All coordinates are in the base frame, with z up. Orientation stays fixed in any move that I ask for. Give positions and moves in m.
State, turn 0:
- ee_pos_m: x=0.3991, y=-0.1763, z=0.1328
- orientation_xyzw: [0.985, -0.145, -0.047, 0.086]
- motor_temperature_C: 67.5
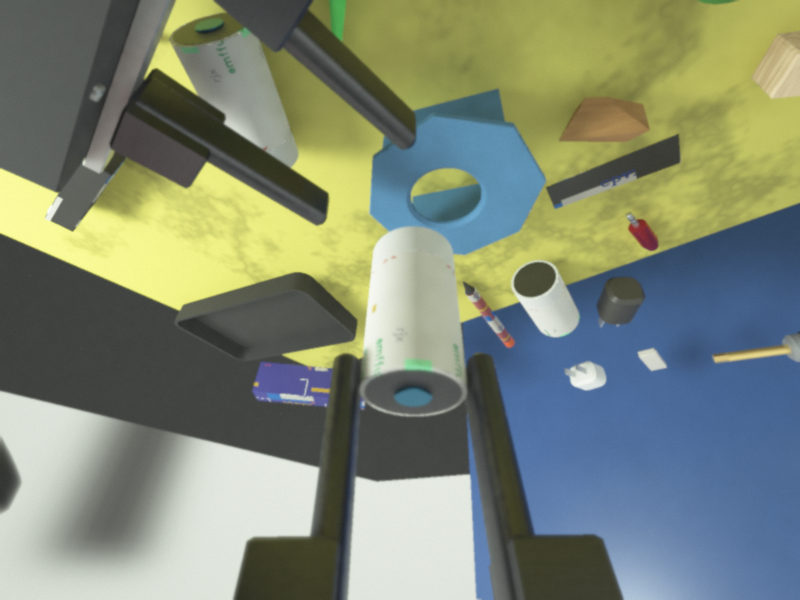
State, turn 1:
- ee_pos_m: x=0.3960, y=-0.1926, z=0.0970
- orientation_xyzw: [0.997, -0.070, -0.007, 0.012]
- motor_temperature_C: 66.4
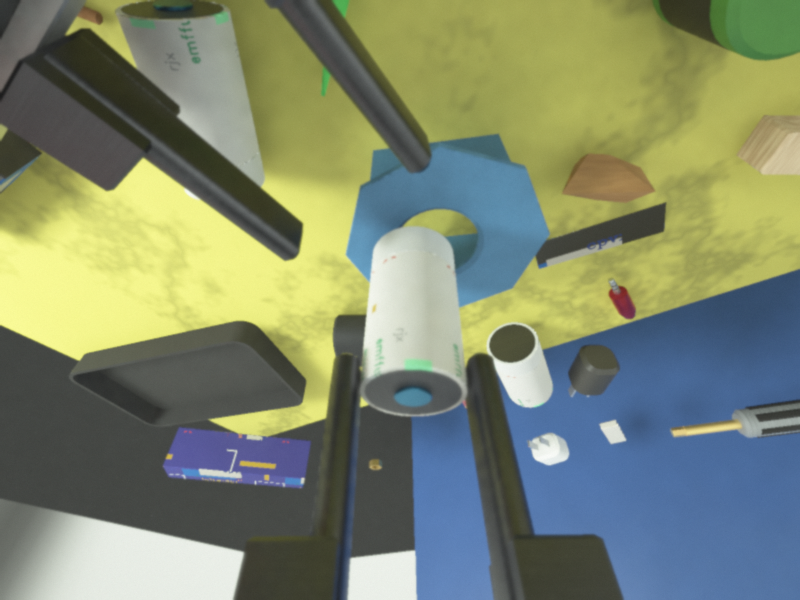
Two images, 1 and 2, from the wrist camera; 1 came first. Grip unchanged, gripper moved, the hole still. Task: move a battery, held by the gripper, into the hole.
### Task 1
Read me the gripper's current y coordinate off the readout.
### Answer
-0.1926 m
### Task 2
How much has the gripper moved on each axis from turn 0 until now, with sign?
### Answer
x=-0.0031, y=-0.0163, z=-0.0358
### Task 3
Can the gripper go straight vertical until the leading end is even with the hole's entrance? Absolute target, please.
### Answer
x=0.3960, y=-0.1926, z=0.0899
